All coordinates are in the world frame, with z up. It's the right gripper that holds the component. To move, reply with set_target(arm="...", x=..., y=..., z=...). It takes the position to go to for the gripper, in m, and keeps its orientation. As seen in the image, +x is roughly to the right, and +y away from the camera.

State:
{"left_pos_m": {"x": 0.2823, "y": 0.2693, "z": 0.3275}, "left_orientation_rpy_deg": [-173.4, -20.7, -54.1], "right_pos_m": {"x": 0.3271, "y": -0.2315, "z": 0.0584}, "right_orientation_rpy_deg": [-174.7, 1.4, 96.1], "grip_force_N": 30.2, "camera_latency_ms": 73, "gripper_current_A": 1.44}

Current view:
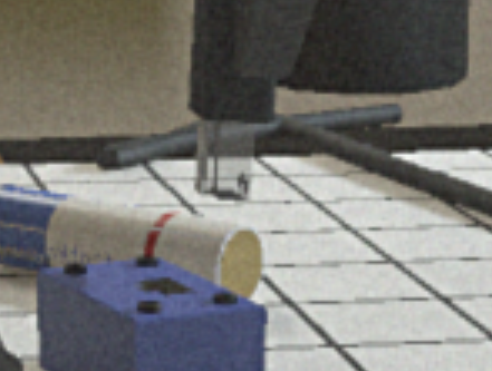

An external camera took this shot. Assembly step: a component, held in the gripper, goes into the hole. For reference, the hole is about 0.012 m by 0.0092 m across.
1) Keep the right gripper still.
set_target(arm="right", x=0.3271, y=-0.2315, z=0.0584)
